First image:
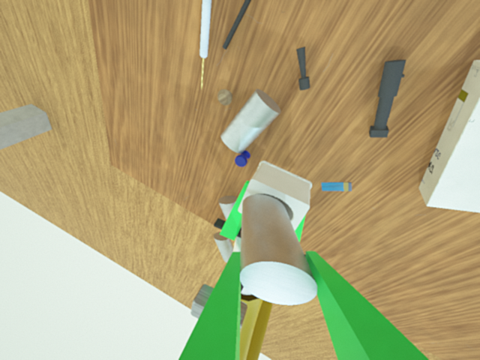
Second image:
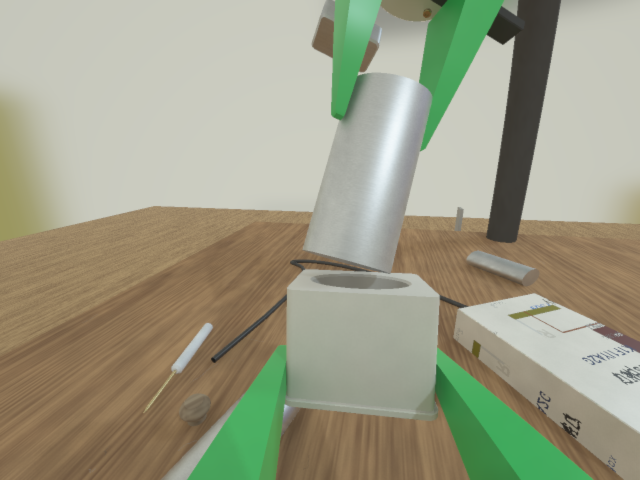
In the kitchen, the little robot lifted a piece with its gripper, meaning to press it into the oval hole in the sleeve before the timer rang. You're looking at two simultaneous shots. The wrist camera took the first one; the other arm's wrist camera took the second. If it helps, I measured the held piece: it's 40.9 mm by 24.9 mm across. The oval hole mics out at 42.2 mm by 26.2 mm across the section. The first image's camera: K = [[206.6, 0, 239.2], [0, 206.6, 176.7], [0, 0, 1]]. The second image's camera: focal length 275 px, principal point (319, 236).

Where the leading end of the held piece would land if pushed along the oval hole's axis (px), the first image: (266, 203)
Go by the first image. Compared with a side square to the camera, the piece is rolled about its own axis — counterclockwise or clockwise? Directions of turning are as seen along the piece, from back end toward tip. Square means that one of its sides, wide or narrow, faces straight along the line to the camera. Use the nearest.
Clockwise
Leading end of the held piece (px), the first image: (264, 208)
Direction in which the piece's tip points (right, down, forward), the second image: [-0.27, 0.96, -0.12]
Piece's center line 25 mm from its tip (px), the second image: (359, 209)
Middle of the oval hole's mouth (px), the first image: (271, 208)
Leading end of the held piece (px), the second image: (345, 261)
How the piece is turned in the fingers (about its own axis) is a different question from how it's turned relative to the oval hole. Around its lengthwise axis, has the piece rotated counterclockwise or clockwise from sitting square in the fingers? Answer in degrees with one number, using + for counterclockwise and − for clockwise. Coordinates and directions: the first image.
-20
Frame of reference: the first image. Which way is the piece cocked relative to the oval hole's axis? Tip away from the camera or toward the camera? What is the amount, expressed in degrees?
Away, 12°
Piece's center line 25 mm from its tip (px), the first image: (267, 222)
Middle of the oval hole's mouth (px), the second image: (359, 280)
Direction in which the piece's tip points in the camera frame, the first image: [0.03, -0.30, 0.95]
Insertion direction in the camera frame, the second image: [-0.02, 1.00, 0.07]
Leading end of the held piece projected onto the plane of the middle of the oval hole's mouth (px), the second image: (345, 278)
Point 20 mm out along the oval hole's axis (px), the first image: (267, 221)
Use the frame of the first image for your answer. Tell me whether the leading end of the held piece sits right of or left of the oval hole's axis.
Left
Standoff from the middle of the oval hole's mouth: 8 mm
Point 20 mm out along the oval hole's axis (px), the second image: (361, 235)
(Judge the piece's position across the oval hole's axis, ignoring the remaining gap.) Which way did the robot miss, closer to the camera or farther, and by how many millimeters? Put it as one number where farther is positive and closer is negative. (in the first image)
-3 mm
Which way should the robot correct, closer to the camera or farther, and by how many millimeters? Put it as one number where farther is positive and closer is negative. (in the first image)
+3 mm
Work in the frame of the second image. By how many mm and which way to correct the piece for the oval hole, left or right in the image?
6 mm right
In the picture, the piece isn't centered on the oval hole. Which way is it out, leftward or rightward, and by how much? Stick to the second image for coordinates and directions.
Leftward, 6 mm
